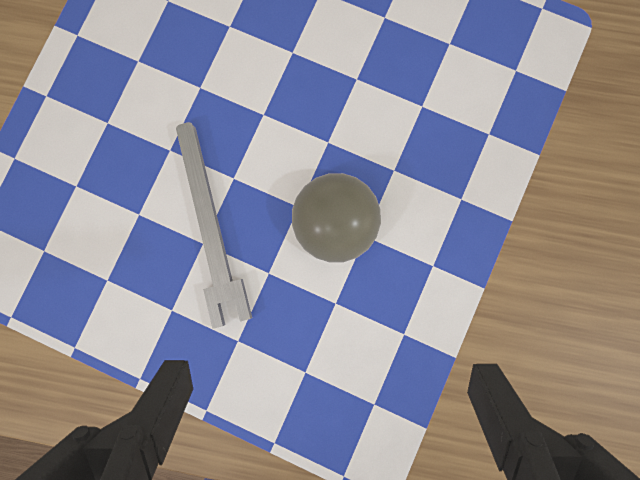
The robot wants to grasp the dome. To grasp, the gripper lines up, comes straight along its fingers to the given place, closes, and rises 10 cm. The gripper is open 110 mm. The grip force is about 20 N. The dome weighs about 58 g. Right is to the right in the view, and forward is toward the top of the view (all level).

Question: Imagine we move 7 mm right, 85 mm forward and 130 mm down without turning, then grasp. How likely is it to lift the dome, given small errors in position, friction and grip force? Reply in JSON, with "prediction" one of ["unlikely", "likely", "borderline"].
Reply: {"prediction": "borderline"}

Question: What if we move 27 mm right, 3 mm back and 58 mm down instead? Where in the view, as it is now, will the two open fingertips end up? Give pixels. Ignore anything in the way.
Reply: (277, 353) and (482, 355)

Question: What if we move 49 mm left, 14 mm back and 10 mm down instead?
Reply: (84, 400) and (343, 404)

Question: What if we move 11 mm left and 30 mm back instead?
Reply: (159, 453) and (442, 458)

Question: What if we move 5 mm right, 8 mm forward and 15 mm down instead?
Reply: (214, 347) and (467, 349)
